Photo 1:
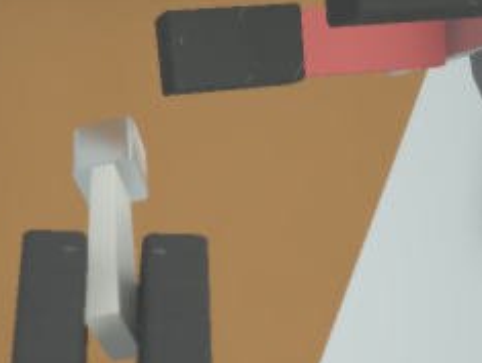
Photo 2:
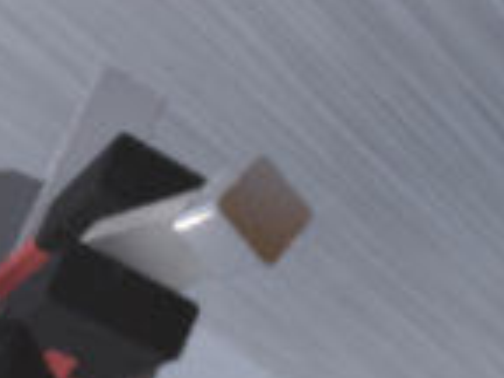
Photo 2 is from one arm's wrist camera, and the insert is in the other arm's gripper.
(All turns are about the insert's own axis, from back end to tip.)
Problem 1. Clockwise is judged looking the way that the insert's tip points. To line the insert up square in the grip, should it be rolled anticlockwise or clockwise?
Clockwise

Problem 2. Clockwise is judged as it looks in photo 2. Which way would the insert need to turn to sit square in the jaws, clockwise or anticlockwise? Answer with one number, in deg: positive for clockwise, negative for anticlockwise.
-18
